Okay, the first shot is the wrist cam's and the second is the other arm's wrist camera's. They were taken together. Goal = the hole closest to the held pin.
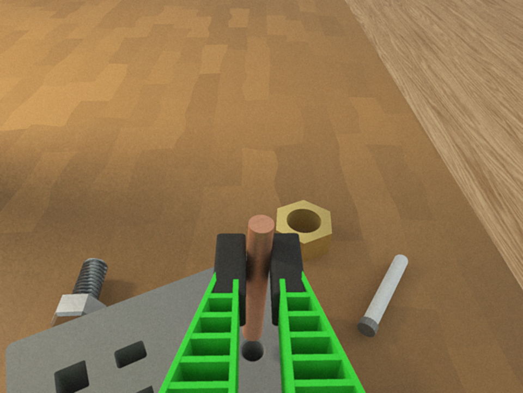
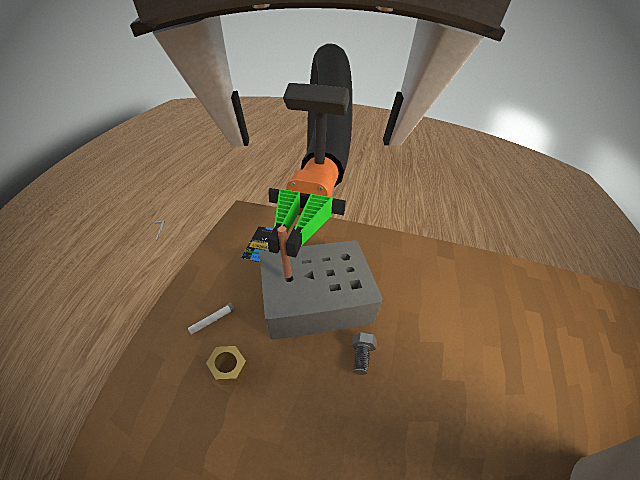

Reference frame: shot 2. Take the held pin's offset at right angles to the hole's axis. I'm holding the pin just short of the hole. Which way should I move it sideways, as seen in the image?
Right.

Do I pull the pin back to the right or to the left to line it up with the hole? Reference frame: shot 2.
right

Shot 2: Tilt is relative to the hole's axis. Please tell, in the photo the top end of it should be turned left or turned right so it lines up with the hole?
right

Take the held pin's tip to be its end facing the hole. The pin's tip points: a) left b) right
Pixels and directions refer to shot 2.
b

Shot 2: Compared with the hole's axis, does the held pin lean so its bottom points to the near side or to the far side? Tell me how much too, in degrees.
1° to the near side

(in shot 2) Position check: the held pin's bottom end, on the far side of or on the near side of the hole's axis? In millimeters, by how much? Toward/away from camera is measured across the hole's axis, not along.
3.2 mm to the near side

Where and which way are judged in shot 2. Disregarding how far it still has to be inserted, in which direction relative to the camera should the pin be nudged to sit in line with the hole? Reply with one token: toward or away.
away
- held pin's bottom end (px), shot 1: (252, 332)
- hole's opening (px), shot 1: (252, 349)
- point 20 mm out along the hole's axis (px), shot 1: (252, 325)
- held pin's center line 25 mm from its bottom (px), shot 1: (255, 298)
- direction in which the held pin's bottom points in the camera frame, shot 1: [-0.06, 0.76, 0.65]
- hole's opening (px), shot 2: (288, 278)
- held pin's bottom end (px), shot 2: (287, 275)
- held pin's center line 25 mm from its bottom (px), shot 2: (285, 259)
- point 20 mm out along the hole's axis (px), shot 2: (288, 266)
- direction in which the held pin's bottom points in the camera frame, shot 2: [0.00, 0.75, 0.66]
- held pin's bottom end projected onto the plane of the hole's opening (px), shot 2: (288, 280)
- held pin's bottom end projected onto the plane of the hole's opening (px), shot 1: (252, 342)
